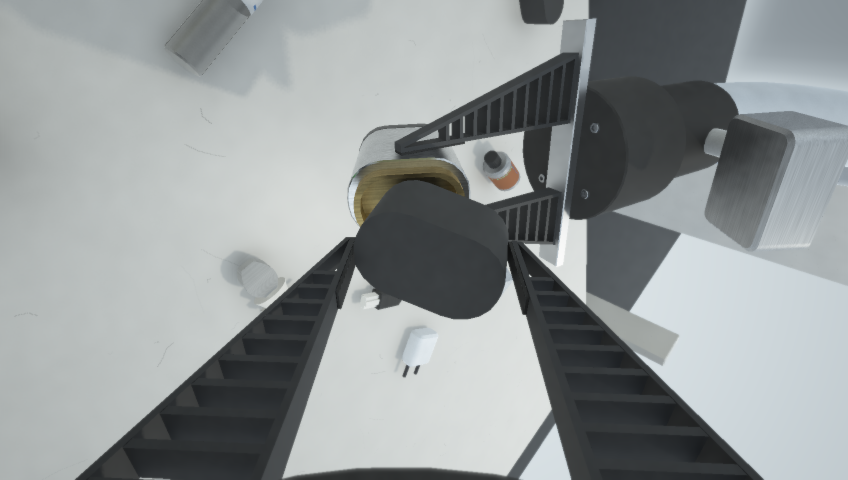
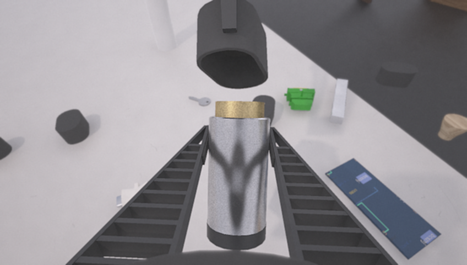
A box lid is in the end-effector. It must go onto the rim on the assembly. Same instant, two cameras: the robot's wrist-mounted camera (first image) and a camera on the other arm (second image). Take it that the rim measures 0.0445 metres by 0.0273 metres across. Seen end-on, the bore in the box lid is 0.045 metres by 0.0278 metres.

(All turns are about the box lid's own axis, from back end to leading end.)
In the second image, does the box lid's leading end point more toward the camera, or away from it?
Toward

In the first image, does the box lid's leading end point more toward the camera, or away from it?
Away

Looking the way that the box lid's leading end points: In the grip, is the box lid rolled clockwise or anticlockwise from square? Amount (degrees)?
17.2° clockwise

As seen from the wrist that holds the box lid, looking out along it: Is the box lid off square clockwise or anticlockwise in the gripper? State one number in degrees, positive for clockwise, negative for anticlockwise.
17.2

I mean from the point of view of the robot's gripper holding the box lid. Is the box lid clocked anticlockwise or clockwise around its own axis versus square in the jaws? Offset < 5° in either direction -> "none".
Clockwise

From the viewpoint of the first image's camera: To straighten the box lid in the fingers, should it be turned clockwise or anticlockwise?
Anticlockwise
